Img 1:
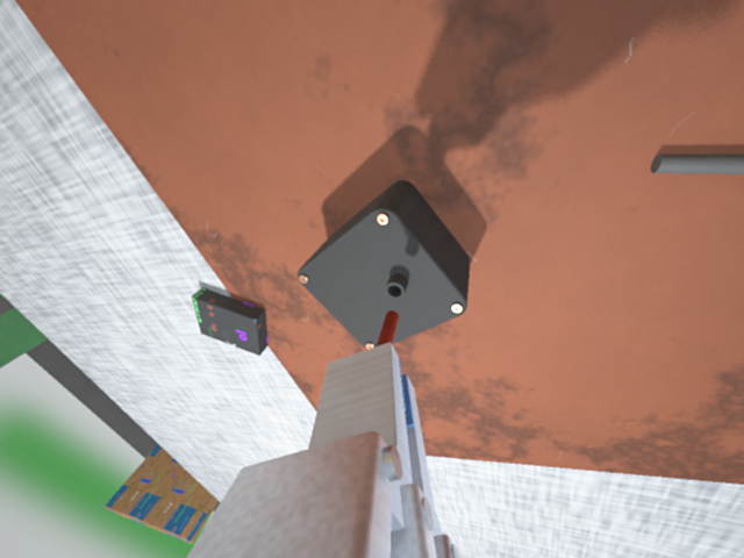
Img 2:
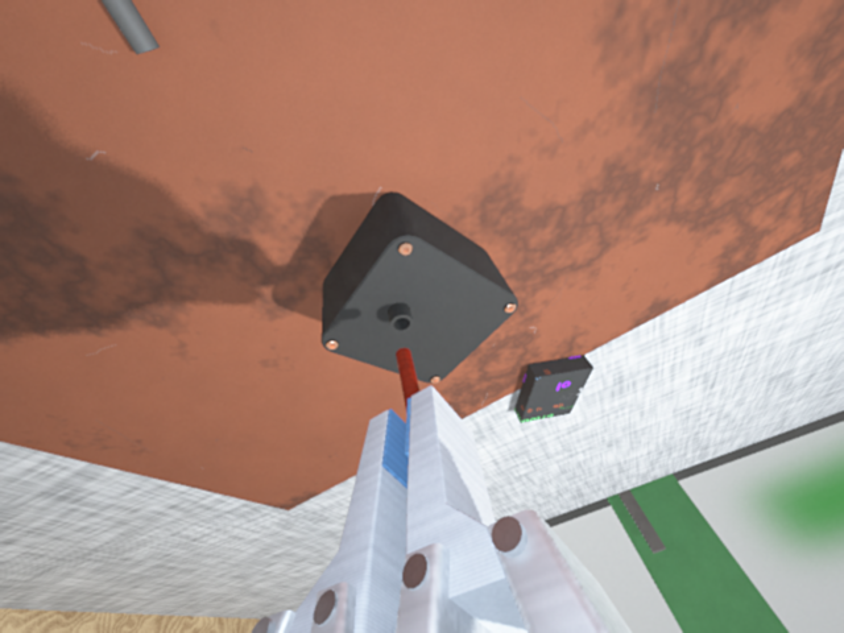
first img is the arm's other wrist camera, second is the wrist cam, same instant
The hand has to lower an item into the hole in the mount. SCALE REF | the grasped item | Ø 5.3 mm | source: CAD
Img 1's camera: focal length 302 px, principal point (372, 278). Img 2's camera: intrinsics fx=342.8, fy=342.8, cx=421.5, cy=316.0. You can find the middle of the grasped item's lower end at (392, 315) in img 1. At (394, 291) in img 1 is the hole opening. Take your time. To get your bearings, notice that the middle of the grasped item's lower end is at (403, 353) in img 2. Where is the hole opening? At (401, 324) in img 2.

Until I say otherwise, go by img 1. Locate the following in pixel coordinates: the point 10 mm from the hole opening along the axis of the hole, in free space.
(389, 305)

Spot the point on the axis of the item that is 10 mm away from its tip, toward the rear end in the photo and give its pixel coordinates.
(387, 333)

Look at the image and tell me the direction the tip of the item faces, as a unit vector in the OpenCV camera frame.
[0.24, -0.56, 0.80]

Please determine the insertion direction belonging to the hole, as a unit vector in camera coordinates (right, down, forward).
[0.29, -0.55, 0.78]

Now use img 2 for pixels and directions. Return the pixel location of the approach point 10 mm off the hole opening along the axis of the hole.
(406, 342)

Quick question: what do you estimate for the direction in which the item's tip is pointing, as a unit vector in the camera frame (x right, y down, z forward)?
[-0.19, -0.61, 0.77]

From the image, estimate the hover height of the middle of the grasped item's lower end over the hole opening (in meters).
0.0180 m

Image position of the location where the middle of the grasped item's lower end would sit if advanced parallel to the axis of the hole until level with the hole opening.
(395, 319)

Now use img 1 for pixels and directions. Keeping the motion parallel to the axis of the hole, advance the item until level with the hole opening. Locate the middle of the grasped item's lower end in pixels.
(402, 289)

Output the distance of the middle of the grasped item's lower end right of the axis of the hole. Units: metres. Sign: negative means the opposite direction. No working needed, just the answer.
+0.0029

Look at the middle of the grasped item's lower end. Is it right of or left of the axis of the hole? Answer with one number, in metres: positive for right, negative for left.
+0.0029

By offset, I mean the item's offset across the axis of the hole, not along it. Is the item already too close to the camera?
Yes

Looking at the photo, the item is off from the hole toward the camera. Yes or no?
Yes

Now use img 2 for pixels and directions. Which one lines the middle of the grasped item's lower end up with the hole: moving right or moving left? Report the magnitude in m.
Right, 0.0019 m
